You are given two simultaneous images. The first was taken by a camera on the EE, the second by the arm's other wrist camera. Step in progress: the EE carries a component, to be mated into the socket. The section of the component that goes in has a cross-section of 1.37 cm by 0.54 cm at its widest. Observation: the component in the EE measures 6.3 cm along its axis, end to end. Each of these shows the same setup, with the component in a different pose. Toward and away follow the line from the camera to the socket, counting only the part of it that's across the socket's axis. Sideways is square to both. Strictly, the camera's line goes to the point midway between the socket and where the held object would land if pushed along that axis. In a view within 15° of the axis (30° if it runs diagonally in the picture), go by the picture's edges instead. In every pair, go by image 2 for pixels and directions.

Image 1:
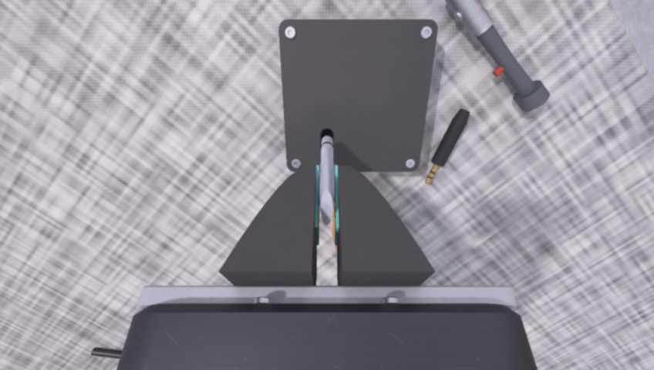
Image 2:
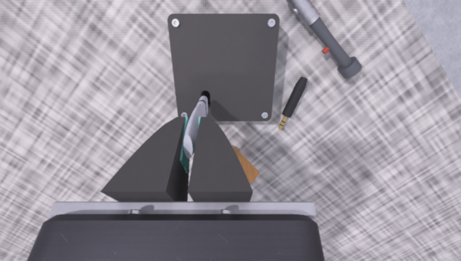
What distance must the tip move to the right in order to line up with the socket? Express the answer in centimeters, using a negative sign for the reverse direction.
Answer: 0.00
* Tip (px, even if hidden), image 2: [204, 104]
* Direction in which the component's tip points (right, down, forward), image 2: [0.00, -0.41, 0.91]

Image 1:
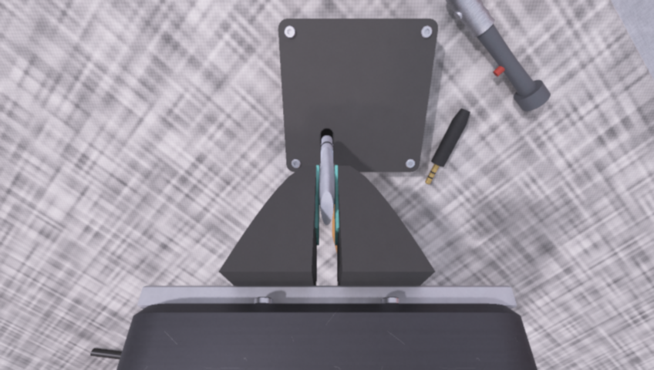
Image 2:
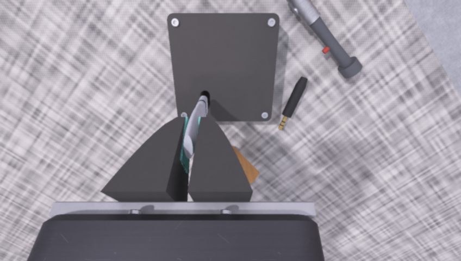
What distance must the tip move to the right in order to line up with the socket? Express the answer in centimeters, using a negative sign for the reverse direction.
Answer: 0.00
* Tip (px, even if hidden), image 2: [203, 104]
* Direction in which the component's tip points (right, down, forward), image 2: [0.00, -0.42, 0.91]

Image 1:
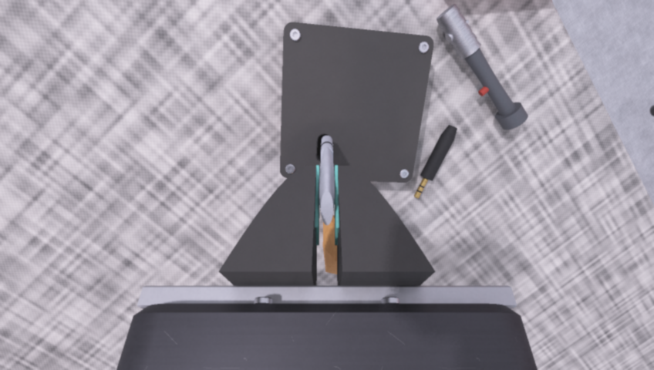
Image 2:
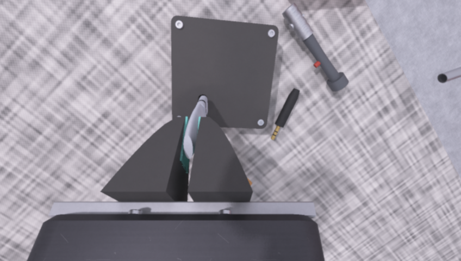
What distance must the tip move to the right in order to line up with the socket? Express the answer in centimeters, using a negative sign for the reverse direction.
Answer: -0.11
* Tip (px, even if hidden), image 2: [203, 104]
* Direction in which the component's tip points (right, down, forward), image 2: [0.00, -0.42, 0.91]
